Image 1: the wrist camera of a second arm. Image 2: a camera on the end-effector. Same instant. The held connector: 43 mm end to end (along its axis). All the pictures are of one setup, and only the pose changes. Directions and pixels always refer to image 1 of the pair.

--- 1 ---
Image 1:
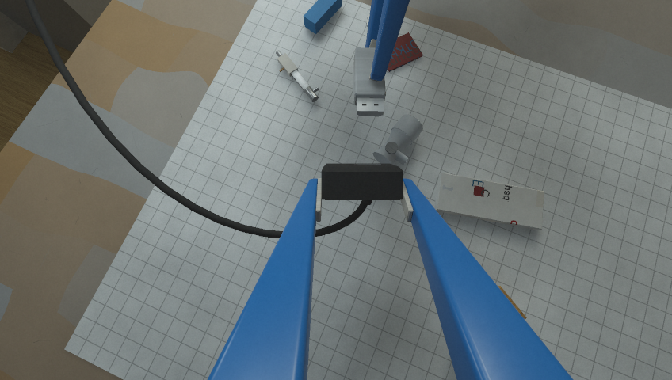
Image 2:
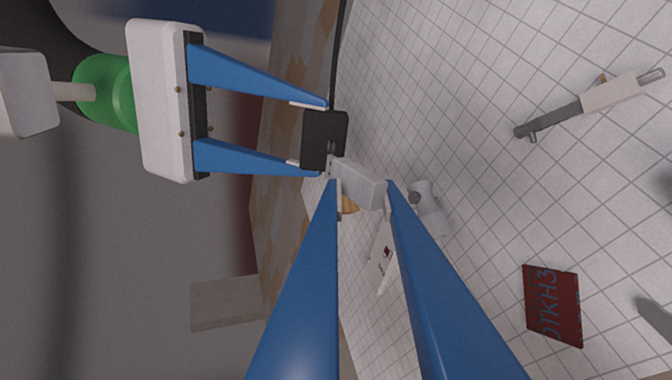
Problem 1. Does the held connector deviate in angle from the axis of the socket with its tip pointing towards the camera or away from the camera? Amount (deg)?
Towards, 33 degrees
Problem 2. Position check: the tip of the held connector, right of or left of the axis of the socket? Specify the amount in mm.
Right, 1.0 mm
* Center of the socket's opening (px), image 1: (367, 164)
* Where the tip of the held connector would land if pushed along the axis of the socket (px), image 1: (369, 164)
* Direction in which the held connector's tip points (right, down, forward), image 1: [-0.02, 0.91, -0.42]

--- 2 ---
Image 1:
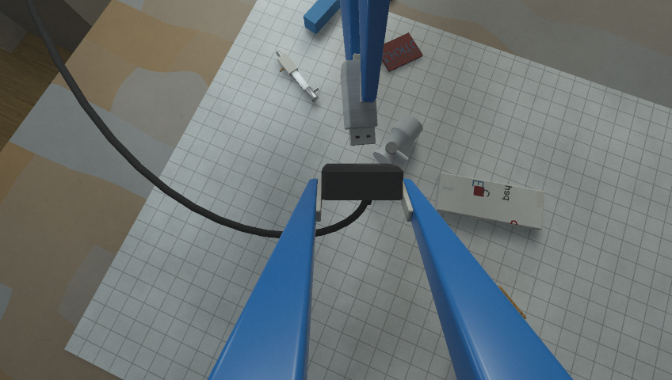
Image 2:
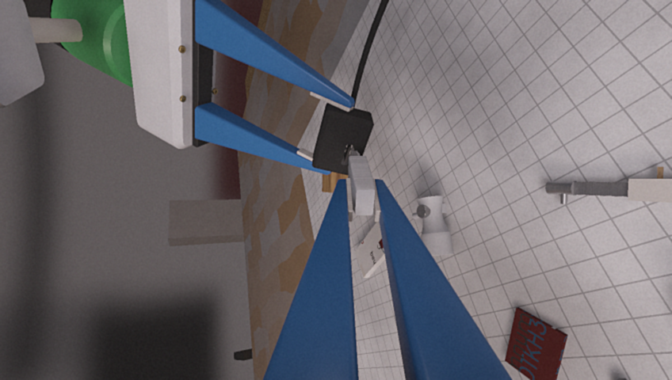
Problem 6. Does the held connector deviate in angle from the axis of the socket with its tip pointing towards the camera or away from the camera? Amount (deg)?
Towards, 1 degree
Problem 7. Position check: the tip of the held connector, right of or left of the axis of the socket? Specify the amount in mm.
Left, 2.9 mm
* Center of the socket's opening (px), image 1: (367, 164)
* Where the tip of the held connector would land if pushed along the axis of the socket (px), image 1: (361, 163)
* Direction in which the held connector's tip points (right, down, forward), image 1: [0.08, 0.99, 0.12]

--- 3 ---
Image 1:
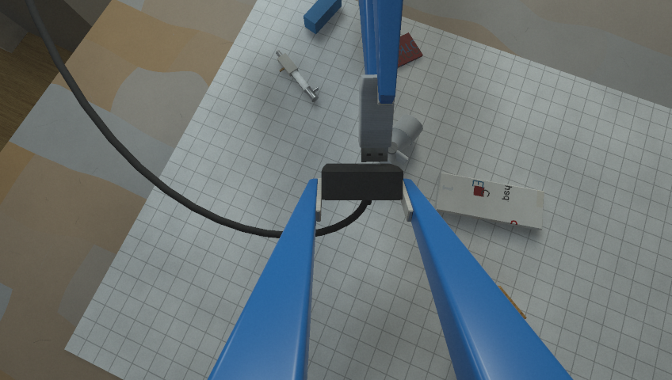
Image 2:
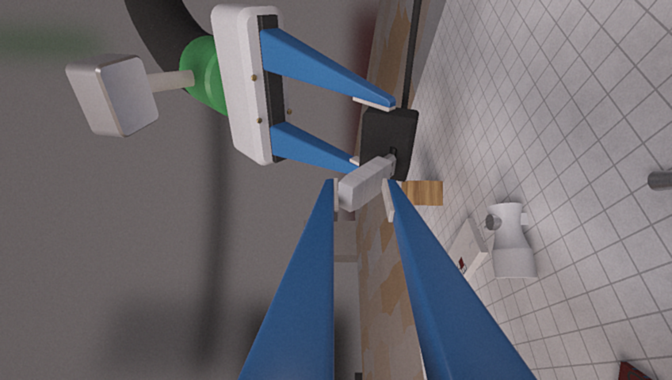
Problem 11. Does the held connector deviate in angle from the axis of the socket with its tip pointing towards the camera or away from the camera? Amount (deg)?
Away, 21 degrees
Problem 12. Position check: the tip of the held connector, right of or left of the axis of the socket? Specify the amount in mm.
Right, 3.5 mm
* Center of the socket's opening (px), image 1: (367, 164)
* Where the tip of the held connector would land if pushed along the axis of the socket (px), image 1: (373, 164)
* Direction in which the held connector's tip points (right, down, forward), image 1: [0.03, 0.87, 0.49]

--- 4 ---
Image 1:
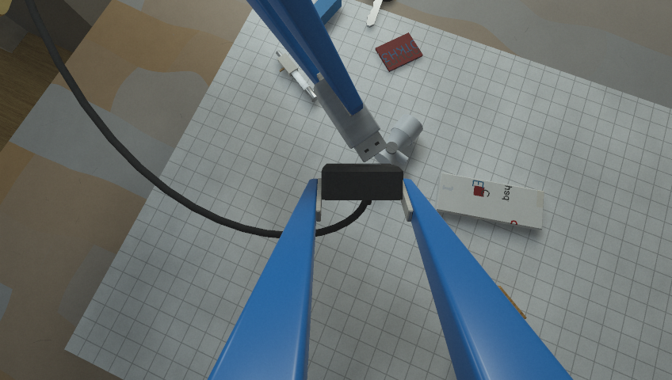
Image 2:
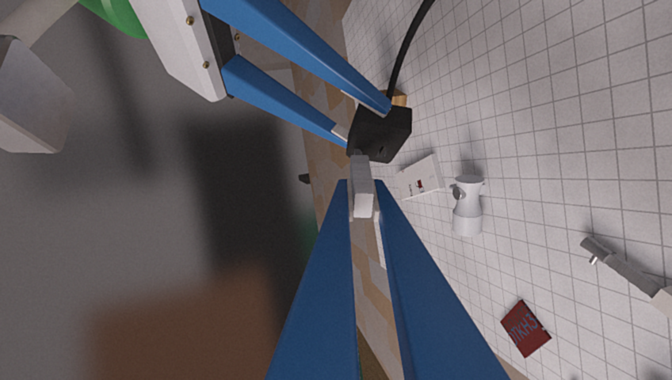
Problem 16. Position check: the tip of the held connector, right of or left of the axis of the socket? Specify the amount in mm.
Right, 4.1 mm
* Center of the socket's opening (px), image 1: (367, 164)
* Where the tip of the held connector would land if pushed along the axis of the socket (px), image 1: (375, 166)
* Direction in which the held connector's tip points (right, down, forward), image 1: [0.56, 0.82, 0.10]

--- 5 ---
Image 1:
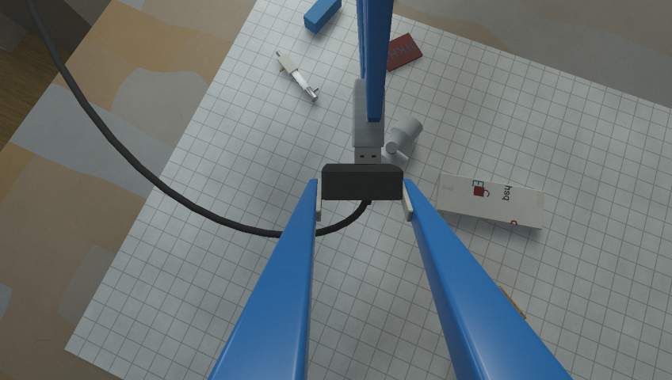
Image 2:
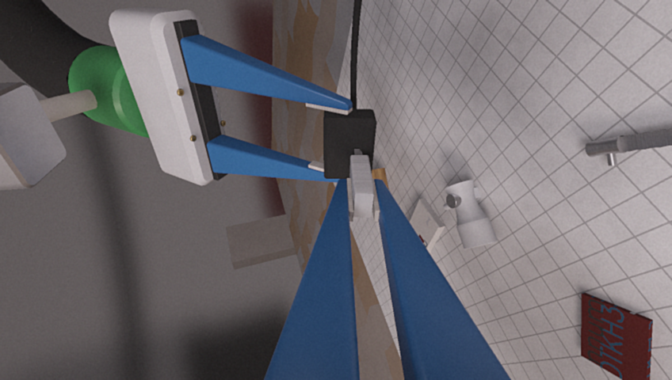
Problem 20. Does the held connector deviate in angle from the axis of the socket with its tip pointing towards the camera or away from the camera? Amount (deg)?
0 degrees
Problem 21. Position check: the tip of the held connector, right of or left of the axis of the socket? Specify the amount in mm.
0.0 mm
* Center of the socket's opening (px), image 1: (367, 164)
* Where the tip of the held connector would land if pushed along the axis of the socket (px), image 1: (367, 164)
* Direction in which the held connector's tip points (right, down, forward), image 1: [0.00, 0.99, 0.15]
